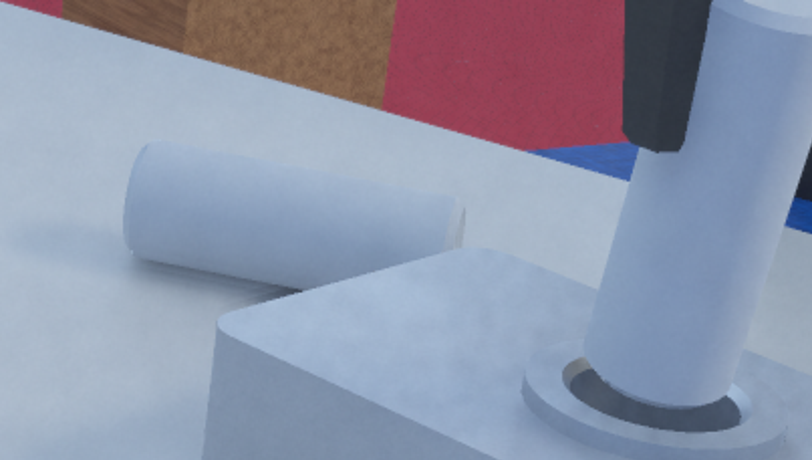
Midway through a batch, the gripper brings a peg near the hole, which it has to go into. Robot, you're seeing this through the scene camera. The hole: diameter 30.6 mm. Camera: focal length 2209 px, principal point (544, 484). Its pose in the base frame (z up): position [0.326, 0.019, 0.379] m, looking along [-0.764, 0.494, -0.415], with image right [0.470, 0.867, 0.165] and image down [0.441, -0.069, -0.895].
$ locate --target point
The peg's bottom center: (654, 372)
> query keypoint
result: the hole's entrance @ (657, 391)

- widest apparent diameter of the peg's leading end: 129 px
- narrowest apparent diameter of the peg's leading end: 63 px
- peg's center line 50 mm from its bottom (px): (734, 114)
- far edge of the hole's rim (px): (663, 360)
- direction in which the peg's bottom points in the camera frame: [-0.23, 0.81, 0.54]
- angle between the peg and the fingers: 15°
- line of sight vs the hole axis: 68°
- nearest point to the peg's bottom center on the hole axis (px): (661, 373)
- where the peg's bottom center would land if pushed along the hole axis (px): (650, 390)
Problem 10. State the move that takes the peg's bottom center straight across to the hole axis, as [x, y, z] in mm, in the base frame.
[0.3, 1.1, 0.0]
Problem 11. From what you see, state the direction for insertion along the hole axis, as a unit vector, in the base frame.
[0.00, 0.00, -1.00]
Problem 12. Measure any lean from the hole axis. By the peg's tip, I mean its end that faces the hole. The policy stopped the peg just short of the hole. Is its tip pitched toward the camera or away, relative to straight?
Its tip is pitched away from the camera.
